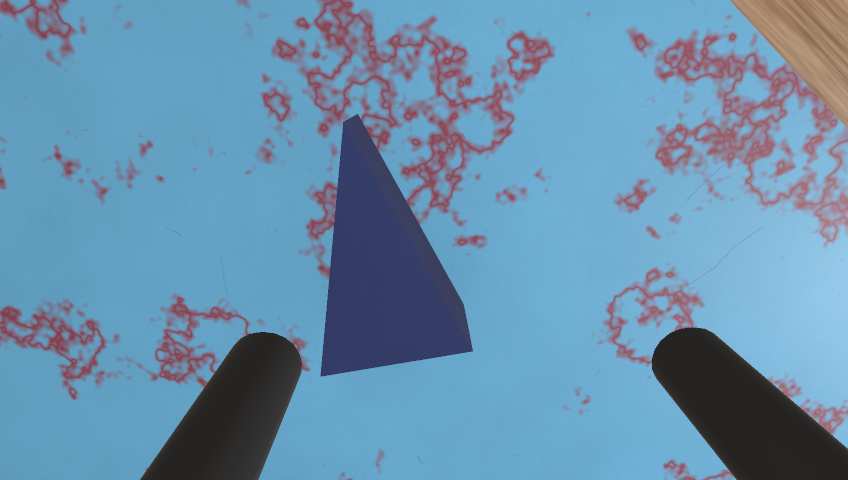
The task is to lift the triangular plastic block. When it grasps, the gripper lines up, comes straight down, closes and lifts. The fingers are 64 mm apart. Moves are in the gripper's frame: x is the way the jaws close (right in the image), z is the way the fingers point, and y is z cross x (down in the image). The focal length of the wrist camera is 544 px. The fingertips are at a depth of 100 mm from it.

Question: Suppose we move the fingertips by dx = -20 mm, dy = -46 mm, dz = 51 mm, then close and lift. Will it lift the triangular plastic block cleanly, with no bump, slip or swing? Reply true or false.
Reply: false

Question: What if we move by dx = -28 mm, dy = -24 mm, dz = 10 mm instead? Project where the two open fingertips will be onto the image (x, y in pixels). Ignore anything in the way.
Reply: (158, 221) and (496, 218)
